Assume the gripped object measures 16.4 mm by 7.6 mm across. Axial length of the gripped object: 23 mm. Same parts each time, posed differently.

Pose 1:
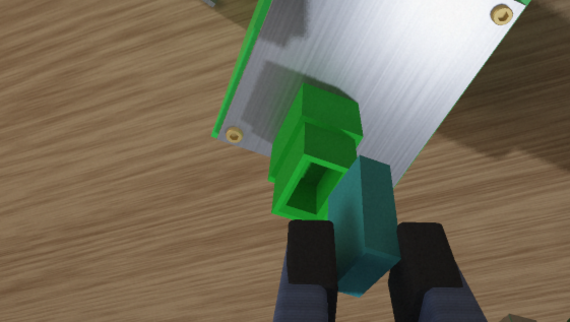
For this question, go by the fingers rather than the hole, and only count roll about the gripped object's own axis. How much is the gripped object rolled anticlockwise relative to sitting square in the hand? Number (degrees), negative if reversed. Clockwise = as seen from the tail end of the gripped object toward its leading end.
-22

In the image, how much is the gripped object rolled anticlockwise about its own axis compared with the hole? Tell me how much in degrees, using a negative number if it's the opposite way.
0

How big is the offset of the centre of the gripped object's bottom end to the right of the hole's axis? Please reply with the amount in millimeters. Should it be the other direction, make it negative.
11.7

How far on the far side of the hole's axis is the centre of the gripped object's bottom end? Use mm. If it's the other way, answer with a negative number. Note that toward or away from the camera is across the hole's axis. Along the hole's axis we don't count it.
-21.6
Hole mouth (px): (313, 193)

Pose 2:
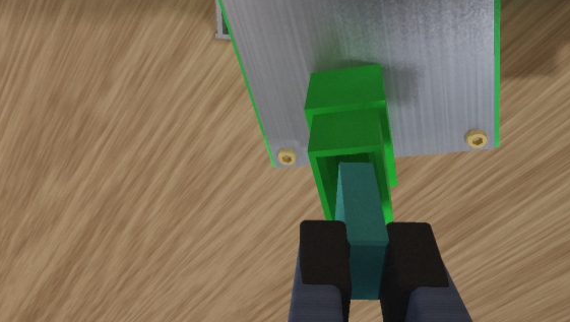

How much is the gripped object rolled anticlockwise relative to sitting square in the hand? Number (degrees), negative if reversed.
0

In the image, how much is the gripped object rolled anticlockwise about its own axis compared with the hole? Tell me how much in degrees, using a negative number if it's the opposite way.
-14

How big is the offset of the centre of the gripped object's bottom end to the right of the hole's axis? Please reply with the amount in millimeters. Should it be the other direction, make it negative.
0.2

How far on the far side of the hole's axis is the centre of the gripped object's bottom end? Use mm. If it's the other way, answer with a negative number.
-2.4
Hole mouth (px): (352, 189)

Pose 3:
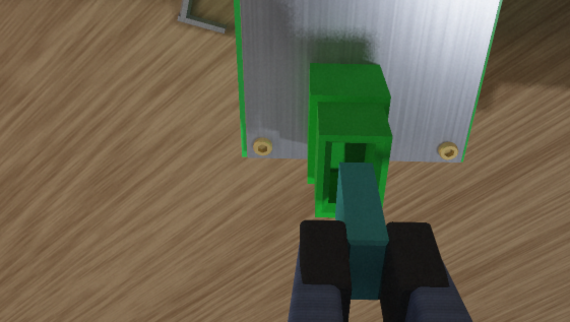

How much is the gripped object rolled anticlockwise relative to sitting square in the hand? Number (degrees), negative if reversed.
0

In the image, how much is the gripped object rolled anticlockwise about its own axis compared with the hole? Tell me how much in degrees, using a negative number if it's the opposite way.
0

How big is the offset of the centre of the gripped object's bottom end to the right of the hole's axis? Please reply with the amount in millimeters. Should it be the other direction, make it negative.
0.0

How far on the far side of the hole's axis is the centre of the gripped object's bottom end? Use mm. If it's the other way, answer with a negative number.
0.0
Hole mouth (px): (351, 179)

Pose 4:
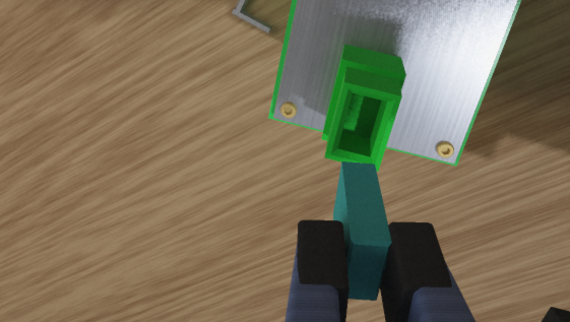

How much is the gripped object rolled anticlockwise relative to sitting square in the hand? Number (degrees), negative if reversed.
-4

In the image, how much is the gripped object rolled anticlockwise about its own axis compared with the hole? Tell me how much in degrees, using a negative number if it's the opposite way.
6

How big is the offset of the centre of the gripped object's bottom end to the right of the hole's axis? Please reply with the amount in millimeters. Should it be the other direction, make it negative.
-1.8

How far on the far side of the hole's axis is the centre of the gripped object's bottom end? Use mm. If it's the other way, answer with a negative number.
1.9
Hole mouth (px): (361, 128)

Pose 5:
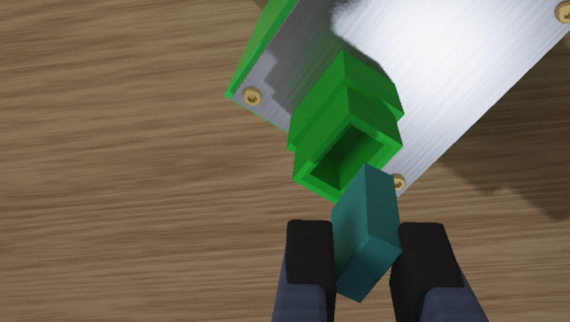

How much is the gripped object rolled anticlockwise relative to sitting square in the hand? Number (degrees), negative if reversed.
-25

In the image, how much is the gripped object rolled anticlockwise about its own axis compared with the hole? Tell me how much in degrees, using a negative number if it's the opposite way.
8

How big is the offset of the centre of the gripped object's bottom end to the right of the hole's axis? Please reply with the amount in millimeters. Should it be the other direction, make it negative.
3.1

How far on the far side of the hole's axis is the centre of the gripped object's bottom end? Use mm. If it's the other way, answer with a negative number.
0.4
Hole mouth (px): (346, 163)

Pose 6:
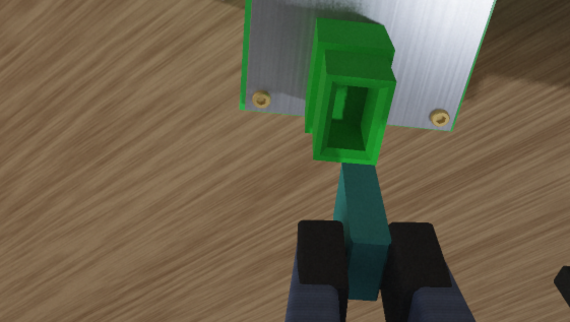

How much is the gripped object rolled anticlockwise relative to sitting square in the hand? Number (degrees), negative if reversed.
-4

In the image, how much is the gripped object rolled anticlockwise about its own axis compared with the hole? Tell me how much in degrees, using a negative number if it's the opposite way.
1

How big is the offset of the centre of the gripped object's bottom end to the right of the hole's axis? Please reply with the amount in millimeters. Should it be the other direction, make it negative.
-2.4

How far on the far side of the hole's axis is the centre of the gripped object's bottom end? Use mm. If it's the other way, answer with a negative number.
10.5
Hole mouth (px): (352, 122)

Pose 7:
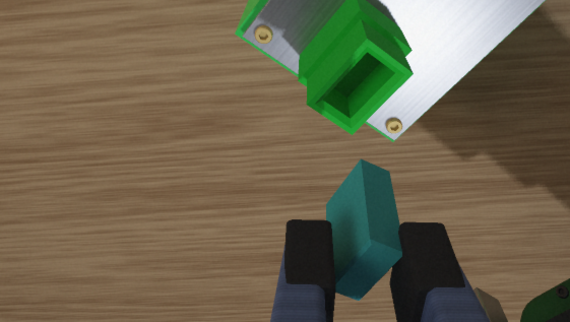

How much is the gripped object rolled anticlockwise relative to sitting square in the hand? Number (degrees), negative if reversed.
-26

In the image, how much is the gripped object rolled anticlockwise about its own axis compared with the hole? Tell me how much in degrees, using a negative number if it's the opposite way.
10

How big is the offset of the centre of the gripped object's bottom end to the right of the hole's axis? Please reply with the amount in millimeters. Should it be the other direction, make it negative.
-4.9

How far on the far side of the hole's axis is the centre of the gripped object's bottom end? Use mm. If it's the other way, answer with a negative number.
11.0
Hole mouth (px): (359, 89)
